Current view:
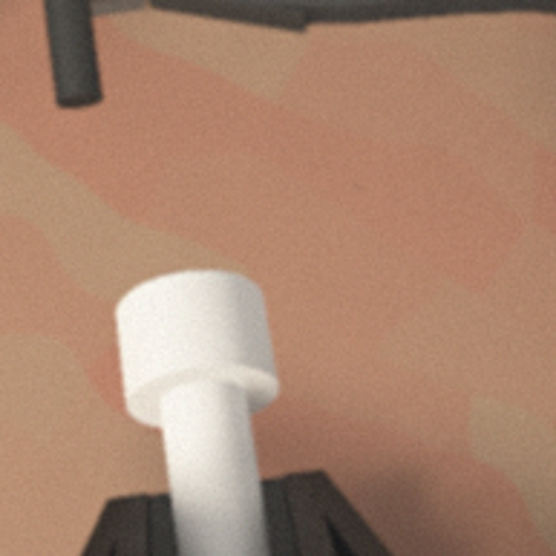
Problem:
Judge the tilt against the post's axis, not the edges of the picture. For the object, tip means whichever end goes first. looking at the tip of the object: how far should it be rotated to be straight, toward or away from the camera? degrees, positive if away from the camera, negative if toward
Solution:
-18°

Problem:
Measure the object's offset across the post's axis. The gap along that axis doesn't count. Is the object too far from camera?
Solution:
No

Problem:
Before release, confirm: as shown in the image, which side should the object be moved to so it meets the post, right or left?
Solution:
Left

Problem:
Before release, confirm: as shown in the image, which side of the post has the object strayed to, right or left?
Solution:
Right
